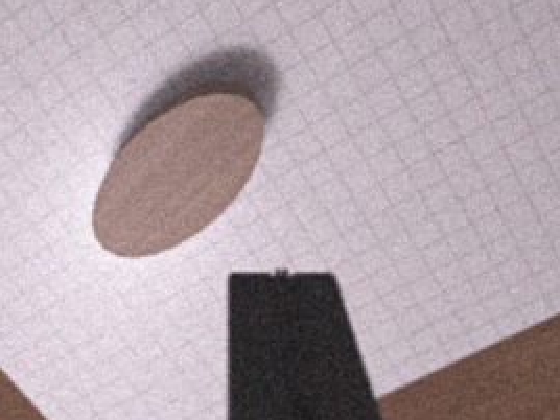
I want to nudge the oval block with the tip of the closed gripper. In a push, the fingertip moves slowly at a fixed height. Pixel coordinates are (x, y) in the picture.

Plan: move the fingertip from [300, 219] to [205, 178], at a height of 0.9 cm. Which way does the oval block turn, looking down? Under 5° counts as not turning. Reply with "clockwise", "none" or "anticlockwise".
none
